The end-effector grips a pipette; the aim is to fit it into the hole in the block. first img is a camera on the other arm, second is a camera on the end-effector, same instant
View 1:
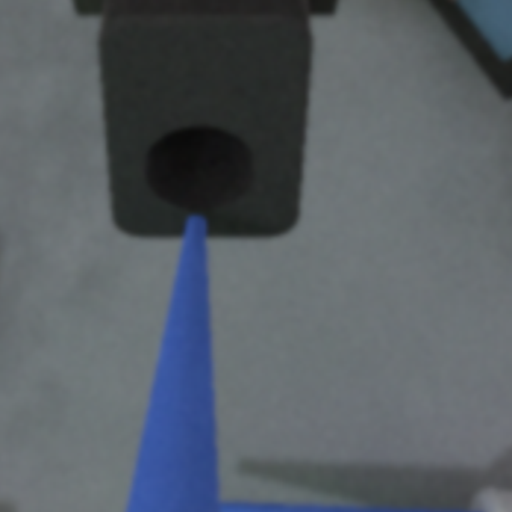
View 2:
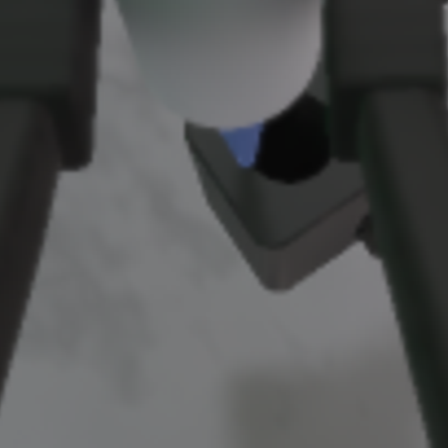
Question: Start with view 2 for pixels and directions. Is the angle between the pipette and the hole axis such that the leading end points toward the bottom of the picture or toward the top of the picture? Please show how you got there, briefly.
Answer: Leading end at (246, 159)
50 mm back along its center line: (226, 33)
If it were straight, that would be at (229, 61)
The difference has a component of 27.4 px toward the top of the picture
At about 10.16 px/mm, that's 27.4 / 10.16 = 2.7 mm
Its rear end leans asin(2.7 / 50) = 3° that way, so its leading end points toward the bottom of the picture
Answer: Down
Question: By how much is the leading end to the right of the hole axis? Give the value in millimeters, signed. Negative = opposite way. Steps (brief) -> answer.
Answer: Leading end at (246, 159), hole at (289, 136)
Gap along the axis ≈ 1.6 mm
Pushed straight in, it lands at (246, 161)
Its miss has a component of 42.7 px left
Scale that way ≈ 7.97 px/mm
Offset = 42.7 / 7.97 = 5.4 mm
Answer: -5.4
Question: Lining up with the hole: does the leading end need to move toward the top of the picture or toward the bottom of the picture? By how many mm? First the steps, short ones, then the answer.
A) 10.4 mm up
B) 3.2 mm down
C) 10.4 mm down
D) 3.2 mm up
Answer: Leading end at (246, 159), hole at (289, 136)
Gap along the axis ≈ 1.6 mm
Pushed straight in, it lands at (246, 161)
Its miss has a component of 25.4 px toward the bottom of the picture
Scale that way ≈ 7.88 px/mm
Offset = 25.4 / 7.88 = 3.2 mm
Answer: D
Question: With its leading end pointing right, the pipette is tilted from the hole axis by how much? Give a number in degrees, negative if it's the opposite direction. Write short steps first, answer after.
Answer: Leading end at (246, 159)
50 mm back along its center line: (226, 33)
If it were straight, that would be at (229, 61)
The difference has a component of 3.2 px left
At about 10.49 px/mm, that's 3.2 / 10.49 = 0.3 mm
Its rear end leans asin(0.3 / 50) = 0° that way
Answer: 0
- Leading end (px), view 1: (196, 222)
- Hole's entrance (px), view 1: (199, 169)
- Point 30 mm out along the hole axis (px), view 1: (198, 422)
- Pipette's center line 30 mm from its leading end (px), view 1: (176, 478)
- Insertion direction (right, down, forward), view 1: [0.00, -0.59, 0.81]
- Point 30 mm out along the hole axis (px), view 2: (287, 81)
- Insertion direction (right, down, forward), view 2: [-0.02, 0.31, 0.95]
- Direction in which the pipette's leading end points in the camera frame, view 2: [-0.01, 0.36, 0.93]
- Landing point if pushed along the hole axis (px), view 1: (196, 211)
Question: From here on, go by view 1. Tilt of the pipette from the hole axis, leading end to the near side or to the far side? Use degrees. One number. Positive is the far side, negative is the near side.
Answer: +1
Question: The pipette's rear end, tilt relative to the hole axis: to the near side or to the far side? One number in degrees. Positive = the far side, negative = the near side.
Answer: -1
